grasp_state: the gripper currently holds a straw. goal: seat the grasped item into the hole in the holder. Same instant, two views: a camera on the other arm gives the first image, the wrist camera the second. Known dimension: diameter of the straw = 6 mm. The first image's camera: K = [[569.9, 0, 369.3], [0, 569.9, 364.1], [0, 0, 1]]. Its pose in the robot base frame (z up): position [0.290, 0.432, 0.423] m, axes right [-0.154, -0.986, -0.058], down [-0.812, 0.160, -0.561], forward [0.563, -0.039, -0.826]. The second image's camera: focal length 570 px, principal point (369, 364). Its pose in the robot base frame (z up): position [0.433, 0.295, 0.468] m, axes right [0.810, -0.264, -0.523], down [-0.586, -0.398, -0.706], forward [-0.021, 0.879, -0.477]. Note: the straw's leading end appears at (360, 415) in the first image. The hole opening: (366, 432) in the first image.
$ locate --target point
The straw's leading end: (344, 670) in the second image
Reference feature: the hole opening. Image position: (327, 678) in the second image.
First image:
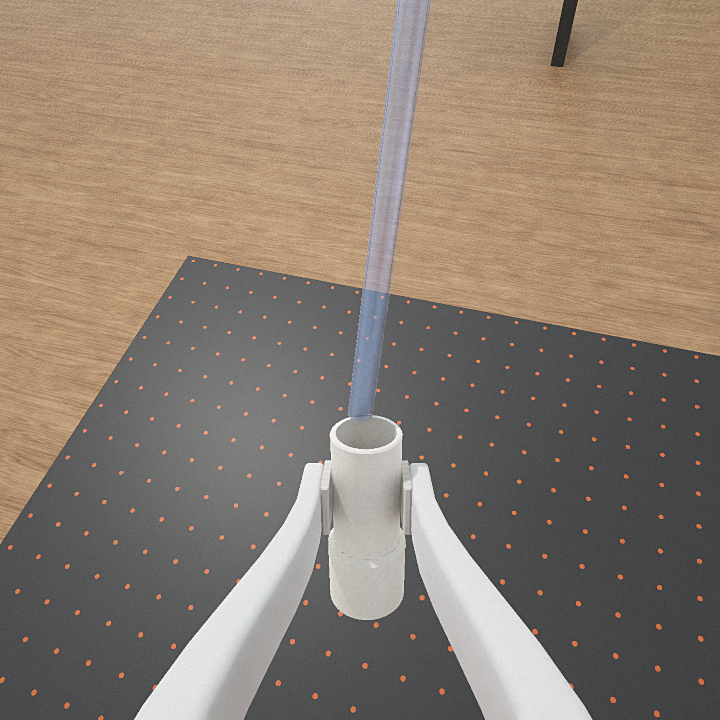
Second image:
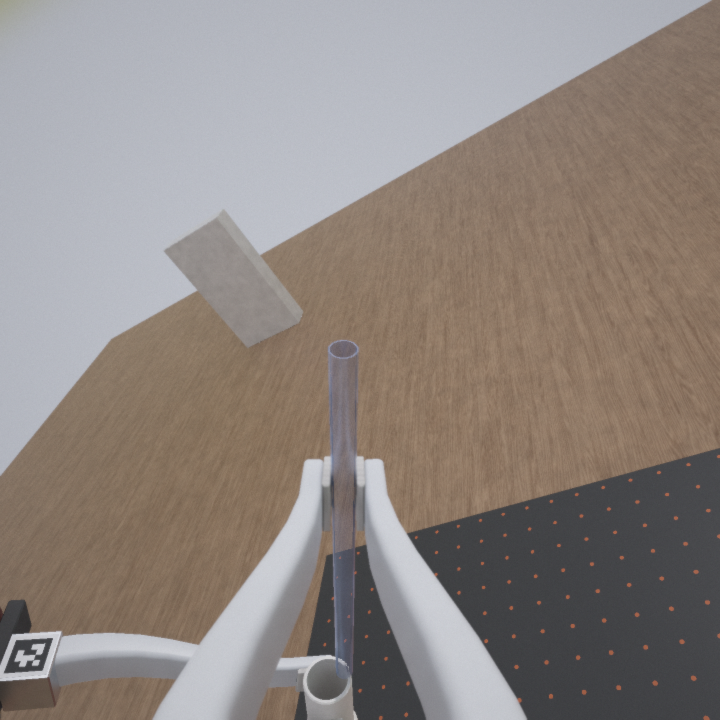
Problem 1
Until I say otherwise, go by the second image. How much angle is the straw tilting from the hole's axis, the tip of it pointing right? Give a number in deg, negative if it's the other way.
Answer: -1

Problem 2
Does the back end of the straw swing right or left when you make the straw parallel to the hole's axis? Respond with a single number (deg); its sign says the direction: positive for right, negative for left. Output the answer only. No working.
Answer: -1

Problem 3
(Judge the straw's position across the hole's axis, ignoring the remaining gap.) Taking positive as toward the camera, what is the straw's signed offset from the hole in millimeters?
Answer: -1.7 mm

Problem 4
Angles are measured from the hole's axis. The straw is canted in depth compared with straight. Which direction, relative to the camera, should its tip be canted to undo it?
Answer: Toward the camera

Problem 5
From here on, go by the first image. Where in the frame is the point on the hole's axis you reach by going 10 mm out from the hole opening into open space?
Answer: (366, 394)

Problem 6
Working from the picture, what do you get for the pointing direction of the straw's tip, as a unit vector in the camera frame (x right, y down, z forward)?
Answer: [-0.12, 0.91, 0.40]

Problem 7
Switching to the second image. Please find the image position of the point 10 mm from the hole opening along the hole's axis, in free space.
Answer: (325, 662)

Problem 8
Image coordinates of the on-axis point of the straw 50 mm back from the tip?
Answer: (344, 595)

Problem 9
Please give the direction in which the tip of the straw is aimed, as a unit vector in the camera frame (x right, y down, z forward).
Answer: [-0.03, 0.78, 0.63]

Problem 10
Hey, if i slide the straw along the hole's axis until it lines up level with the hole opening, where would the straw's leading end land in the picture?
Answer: (344, 671)

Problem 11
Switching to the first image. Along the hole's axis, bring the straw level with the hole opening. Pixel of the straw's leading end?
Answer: (360, 418)

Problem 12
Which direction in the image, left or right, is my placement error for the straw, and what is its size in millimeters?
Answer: Left, 1.4 mm

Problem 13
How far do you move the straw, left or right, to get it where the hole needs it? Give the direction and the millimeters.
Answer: 1.4 mm right
